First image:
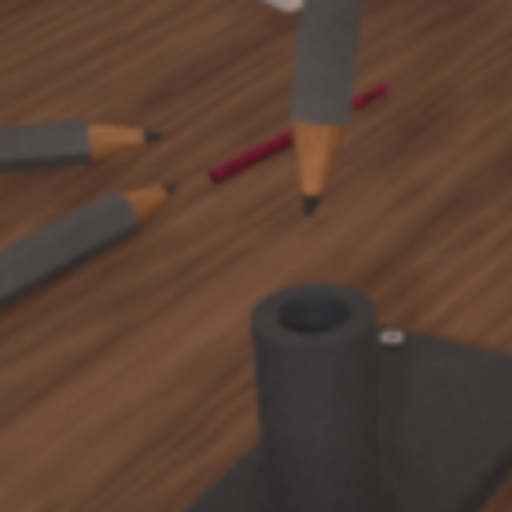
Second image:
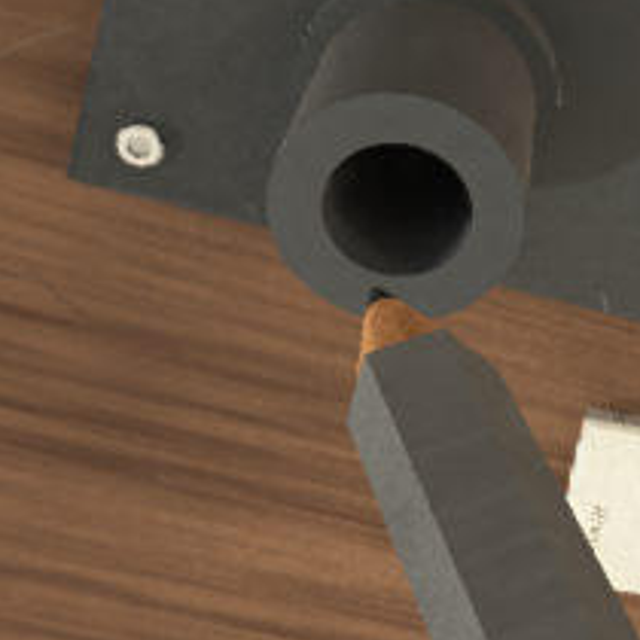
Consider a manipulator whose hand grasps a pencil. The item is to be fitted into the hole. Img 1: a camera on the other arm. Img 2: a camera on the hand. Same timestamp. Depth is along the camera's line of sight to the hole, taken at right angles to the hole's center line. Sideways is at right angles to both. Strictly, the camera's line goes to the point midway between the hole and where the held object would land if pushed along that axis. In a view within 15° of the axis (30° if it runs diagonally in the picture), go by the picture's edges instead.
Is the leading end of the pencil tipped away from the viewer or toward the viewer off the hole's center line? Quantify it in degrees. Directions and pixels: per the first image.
toward, 13.5°
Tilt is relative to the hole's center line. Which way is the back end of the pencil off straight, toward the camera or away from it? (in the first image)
Away from the camera, by 13.5°.
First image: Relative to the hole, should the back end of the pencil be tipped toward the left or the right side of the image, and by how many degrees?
Toward the left side, 9.8 degrees
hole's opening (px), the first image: (313,314)
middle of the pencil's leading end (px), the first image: (308,217)
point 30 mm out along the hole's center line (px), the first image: (301,134)
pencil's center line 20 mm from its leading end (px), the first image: (323,83)
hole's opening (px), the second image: (397,210)
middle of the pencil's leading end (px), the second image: (376,293)
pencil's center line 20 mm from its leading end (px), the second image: (441,434)
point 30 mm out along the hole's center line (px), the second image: (356,366)
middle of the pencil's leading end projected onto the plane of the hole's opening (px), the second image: (397,214)
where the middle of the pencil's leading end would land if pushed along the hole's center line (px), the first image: (315,314)
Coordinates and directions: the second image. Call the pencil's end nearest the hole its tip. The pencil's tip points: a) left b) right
a
